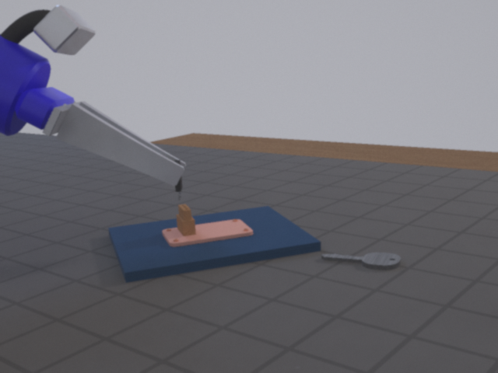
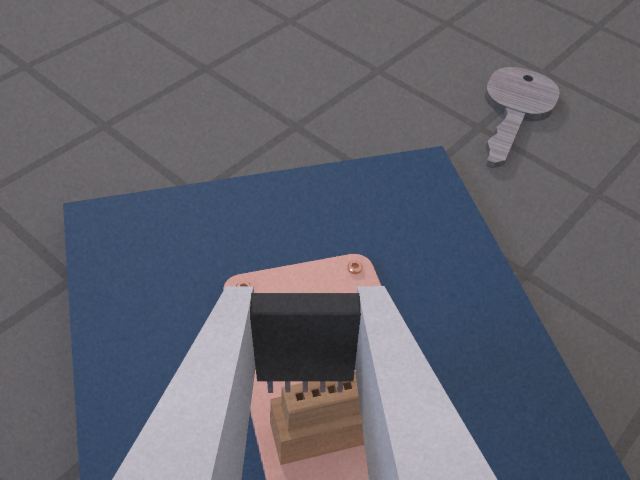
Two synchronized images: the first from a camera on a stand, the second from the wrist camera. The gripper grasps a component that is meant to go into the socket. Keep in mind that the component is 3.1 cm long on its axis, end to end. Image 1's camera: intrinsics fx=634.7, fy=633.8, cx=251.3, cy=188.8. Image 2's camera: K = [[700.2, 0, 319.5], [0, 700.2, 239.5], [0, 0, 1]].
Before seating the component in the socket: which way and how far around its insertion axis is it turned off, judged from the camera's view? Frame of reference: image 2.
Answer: clockwise 15°
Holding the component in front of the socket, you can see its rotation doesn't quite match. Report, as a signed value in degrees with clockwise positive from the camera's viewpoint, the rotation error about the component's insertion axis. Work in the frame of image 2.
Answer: +15 degrees
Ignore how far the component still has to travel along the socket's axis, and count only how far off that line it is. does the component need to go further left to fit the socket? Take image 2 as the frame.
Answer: no
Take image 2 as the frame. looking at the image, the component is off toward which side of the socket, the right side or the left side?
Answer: the left side
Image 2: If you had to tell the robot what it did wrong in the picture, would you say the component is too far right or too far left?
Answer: I'd say it's too far left.
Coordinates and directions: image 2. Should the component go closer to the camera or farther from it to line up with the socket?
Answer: Farther
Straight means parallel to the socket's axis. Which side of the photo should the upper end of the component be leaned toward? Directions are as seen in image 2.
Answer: The right.
